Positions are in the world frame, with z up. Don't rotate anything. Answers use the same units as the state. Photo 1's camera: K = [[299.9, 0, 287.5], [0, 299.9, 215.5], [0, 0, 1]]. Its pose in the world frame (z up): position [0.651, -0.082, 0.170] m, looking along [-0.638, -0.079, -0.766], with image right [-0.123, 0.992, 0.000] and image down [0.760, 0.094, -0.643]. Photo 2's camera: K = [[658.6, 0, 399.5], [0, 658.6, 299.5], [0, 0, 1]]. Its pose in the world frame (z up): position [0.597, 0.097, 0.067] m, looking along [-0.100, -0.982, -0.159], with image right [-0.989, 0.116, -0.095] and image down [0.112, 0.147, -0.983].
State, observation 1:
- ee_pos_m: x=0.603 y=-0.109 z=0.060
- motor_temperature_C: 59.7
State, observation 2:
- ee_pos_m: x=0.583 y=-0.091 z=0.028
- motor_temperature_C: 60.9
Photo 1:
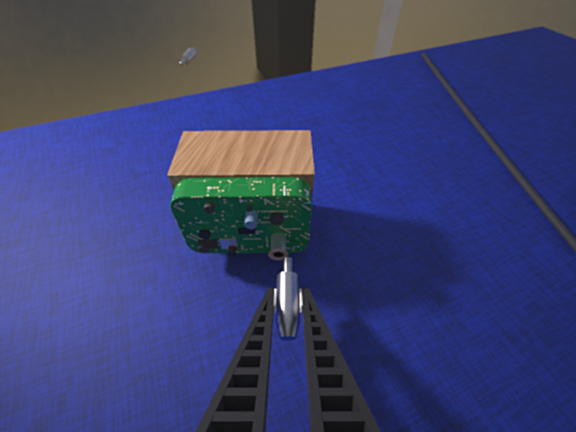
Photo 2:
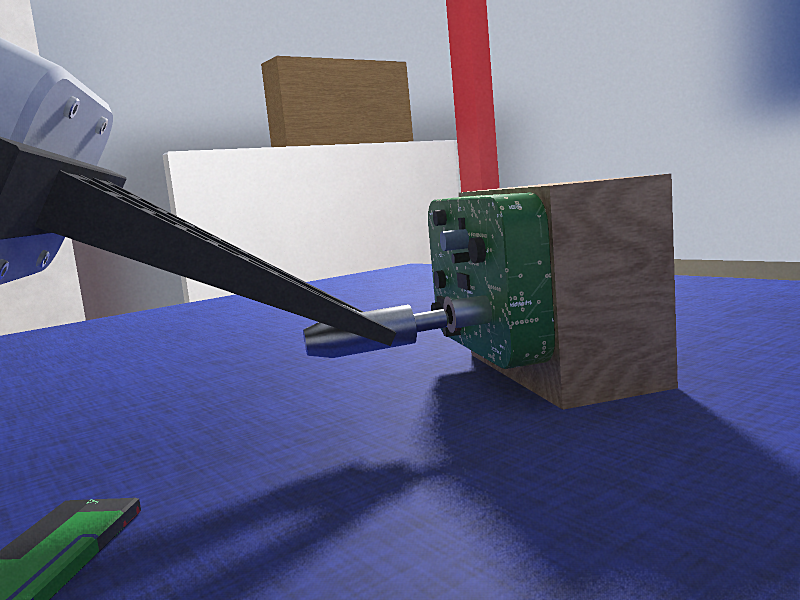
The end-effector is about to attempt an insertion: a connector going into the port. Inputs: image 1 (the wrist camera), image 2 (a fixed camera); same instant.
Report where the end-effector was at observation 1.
x=0.603 y=-0.109 z=0.060
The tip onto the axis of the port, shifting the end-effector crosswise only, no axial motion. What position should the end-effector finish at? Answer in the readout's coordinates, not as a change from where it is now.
x=0.584 y=-0.096 z=0.028
